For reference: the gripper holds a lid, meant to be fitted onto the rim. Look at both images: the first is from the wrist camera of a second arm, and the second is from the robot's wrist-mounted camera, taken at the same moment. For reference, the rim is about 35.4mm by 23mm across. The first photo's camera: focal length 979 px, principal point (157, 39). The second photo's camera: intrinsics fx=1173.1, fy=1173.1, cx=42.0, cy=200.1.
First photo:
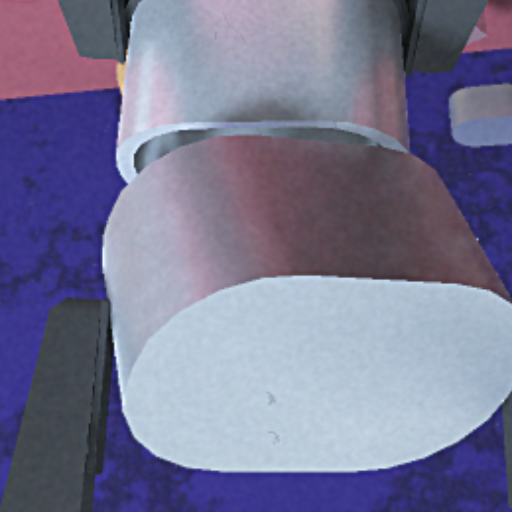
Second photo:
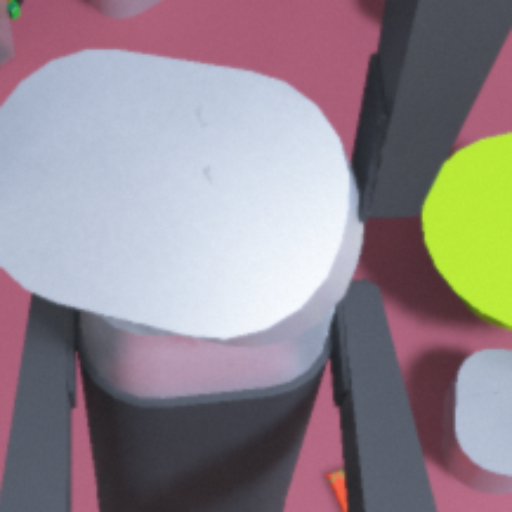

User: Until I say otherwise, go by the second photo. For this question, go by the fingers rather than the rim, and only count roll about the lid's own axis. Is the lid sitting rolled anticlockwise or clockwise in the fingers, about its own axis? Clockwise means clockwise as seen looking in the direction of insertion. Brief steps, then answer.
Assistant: Across its leading end, its midline runs from (165, 330) to (219, 105)
Square in the fingers, that would run from (191, 334) to (193, 104)
So it's rolled about 13° clockwise
Final answer: clockwise
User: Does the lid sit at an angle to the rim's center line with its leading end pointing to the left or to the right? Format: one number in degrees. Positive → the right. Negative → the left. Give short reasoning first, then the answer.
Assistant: Leading end at (192, 217)
20 mm back along its center line: (153, 188)
If it were straight, that would be at (196, 124)
The difference has a component of 38.7 px to the left
At about 9.17 px/mm, that's 38.7 / 9.17 = 4.2 mm
Its rear end leans asin(4.2 / 20) = 12° that way, so its leading end points to the right
Final answer: +12
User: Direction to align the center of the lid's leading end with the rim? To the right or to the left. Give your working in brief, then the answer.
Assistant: Leading end at (192, 217), rim at (208, 250)
Gap along the axis ≈ 8.6 mm
Pushed straight on, it lands at (190, 250)
Its miss has a component of 17.8 px to the left
Scale that way ≈ 7.71 px/mm
Offset = 17.8 / 7.71 = 2.3 mm
Final answer: right
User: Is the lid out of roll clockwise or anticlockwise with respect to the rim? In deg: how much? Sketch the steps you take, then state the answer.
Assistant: Across its leading end, its midline runs from (165, 330) to (219, 105)
Matched to the rim, that would run from (213, 332) to (172, 107)
So it's rolled about 24° clockwise
Final answer: 24 degrees clockwise
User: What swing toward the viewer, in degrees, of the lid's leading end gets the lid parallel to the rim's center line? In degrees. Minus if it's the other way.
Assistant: +22
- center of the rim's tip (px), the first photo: (260, 169)
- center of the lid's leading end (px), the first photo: (279, 236)
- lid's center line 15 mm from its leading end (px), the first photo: (316, 339)
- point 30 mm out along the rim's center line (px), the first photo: (255, 427)
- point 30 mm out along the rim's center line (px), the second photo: (218, 116)
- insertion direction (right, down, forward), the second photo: [0.08, 0.52, 0.85]
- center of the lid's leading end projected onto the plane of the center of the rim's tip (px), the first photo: (280, 170)
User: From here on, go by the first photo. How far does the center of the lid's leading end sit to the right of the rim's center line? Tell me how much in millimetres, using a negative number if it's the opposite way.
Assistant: +2.3
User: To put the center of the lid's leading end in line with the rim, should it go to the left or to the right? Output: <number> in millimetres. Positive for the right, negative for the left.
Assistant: -2.3
